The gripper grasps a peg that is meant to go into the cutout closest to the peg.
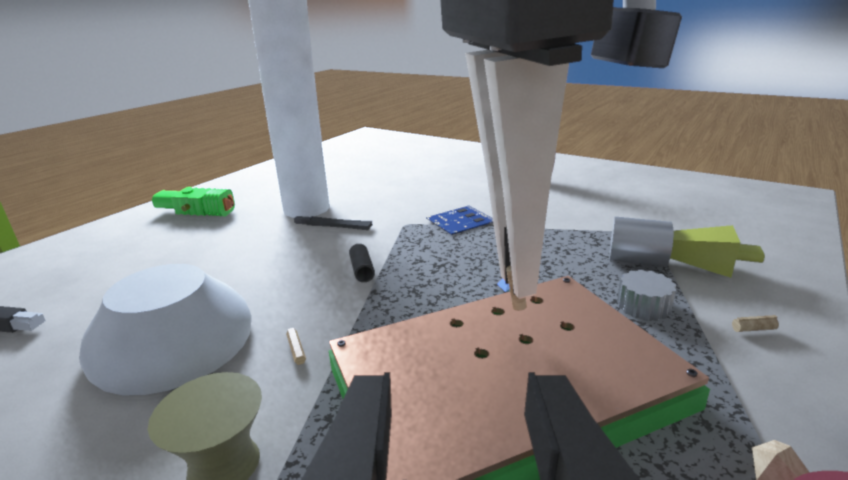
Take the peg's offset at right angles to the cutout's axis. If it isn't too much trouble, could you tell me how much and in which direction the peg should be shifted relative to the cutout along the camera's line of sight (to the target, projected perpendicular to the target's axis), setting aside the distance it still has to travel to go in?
7 mm toward the camera

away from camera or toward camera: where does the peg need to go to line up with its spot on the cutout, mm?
toward camera, 7 mm

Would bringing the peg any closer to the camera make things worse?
No

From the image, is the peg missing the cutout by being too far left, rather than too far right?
Yes

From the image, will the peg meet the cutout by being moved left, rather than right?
No

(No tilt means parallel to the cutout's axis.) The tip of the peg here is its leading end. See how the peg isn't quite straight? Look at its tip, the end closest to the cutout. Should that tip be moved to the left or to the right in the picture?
Left

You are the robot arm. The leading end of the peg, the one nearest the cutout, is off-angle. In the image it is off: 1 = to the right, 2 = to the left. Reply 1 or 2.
1

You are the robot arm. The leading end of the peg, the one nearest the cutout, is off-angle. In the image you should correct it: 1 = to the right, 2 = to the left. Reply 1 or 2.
2
